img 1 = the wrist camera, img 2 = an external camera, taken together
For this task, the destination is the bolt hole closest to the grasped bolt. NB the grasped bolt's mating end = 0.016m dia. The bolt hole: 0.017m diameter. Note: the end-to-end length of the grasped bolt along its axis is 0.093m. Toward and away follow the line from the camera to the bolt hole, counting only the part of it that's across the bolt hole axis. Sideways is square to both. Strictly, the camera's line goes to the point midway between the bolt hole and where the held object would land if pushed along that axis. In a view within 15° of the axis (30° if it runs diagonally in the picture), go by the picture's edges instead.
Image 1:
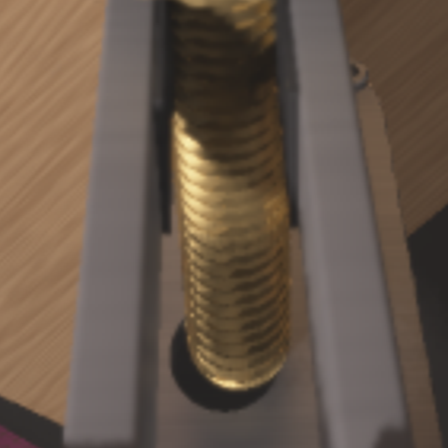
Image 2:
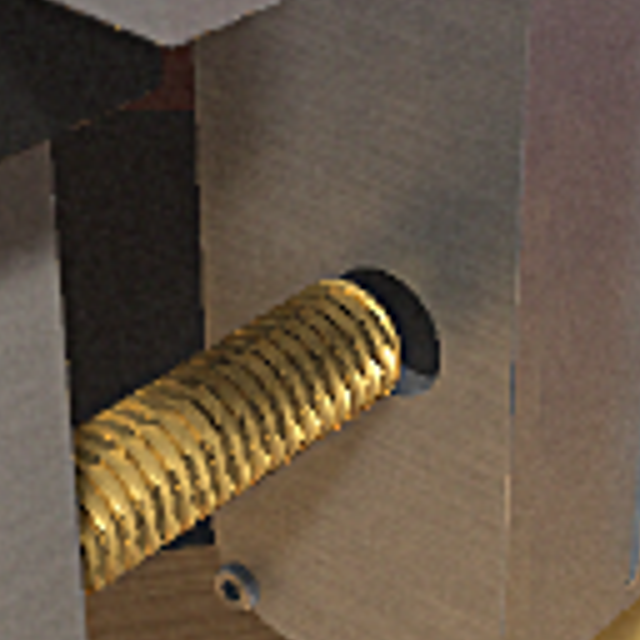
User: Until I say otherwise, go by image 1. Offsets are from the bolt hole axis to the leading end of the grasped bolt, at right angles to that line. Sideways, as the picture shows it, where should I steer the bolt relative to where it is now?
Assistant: Further left
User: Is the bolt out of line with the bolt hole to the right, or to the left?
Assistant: right
